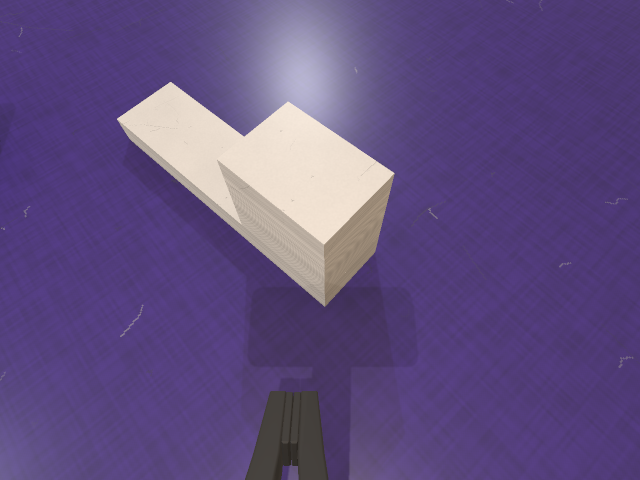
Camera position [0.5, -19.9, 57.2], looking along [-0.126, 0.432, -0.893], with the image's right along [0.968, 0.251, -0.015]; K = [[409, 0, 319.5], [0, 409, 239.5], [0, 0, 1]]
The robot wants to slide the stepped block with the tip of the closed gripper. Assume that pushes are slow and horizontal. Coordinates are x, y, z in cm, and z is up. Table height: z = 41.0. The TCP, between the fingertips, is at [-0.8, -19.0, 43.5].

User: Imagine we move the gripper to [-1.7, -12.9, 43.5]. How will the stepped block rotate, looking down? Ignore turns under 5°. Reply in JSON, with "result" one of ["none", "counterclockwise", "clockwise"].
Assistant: {"result": "counterclockwise"}

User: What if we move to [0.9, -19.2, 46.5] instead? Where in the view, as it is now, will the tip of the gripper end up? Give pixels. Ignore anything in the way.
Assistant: [350, 419]

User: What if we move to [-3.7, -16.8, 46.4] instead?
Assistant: [210, 284]

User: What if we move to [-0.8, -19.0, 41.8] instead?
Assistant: [297, 407]

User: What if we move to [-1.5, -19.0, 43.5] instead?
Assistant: [272, 396]

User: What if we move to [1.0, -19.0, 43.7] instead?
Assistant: [349, 417]

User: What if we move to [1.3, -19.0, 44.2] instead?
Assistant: [362, 419]

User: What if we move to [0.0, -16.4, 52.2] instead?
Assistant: [355, 181]
